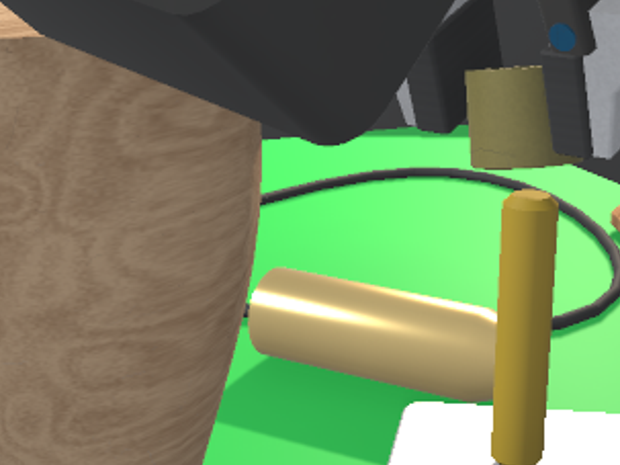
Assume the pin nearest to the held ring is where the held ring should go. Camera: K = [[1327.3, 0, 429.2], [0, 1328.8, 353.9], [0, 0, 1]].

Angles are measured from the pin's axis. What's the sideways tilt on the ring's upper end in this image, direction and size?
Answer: Left, 6°

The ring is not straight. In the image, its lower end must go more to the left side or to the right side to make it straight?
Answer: left

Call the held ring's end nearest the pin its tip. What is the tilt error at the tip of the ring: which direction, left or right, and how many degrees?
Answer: Right, 6°

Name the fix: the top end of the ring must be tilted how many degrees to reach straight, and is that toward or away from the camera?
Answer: 9 degrees toward the camera

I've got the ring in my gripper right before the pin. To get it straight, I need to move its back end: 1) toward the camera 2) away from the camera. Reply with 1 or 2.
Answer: 1

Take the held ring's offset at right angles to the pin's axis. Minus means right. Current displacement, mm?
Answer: 0.9 mm

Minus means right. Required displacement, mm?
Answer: -0.9 mm

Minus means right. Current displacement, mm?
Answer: 0.9 mm
